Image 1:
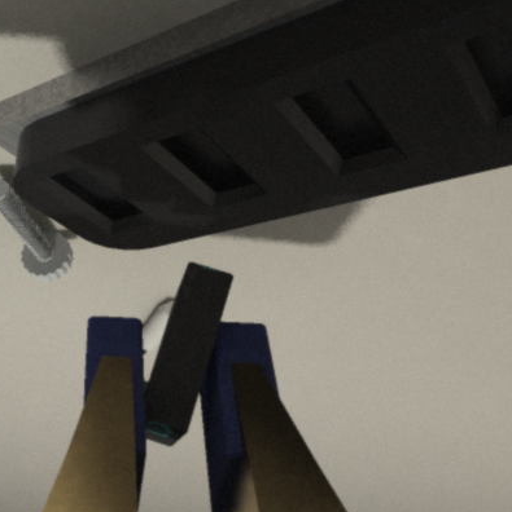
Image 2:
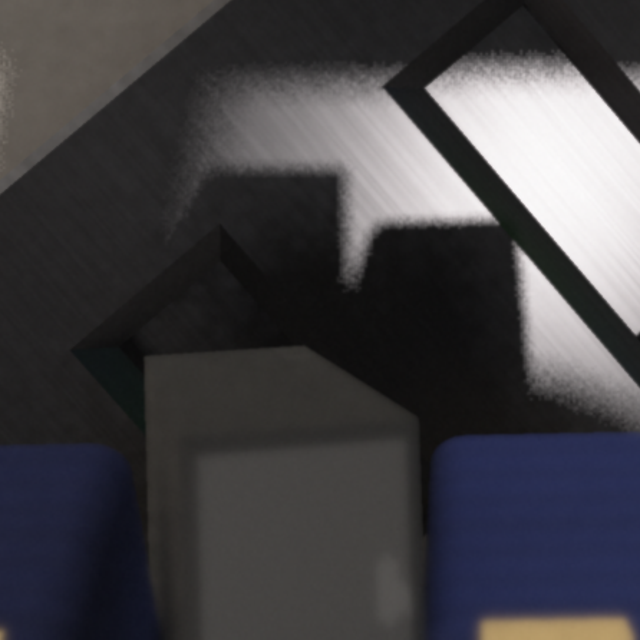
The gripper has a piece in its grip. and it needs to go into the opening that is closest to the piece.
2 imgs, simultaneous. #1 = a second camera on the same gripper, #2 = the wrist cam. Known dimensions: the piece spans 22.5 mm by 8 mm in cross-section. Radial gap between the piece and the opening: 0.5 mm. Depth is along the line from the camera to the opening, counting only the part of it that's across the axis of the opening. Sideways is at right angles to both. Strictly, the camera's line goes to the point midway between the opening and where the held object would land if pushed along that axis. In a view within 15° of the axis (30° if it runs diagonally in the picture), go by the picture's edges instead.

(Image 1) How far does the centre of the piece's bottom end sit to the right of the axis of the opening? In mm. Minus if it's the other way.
0.3
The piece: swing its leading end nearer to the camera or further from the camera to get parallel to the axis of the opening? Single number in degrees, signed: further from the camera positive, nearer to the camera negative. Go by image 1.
4
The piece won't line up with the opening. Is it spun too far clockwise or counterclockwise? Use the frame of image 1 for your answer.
It's spun 39° too far clockwise.
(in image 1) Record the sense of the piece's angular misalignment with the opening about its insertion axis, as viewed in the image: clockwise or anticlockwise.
clockwise
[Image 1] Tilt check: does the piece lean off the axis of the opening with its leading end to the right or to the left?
right
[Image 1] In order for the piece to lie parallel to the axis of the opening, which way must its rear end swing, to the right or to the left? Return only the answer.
right
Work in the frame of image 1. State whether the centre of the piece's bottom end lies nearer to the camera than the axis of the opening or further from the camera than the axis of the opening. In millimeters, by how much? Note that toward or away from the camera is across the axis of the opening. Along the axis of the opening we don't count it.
0.2 mm nearer
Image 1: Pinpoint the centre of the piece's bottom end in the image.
(202, 285)
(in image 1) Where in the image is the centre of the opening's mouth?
(206, 171)
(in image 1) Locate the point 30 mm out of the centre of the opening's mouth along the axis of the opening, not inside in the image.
(199, 314)
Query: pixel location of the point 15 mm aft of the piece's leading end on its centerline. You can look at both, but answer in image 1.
(179, 361)
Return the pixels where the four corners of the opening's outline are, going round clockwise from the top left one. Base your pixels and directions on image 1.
(154, 149), (195, 135), (255, 192), (216, 202)
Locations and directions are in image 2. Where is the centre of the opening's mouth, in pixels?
(280, 441)
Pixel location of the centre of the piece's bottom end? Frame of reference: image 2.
(230, 572)
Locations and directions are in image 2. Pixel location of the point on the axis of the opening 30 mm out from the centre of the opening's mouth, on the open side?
(219, 609)
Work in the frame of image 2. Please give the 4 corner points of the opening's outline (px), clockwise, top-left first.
(112, 353), (216, 265), (445, 527), (343, 614)
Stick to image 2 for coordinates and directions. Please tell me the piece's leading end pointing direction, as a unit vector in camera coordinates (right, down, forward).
[-0.27, 0.07, 0.96]
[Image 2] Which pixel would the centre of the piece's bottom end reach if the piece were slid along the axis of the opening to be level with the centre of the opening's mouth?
(277, 445)
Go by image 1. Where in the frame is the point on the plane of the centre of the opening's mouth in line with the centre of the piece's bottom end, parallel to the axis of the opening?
(208, 170)
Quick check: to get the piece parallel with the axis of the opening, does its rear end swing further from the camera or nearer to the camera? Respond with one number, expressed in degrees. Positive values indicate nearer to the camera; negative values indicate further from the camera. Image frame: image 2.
-10
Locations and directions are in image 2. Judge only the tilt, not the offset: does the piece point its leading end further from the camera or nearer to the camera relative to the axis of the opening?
further
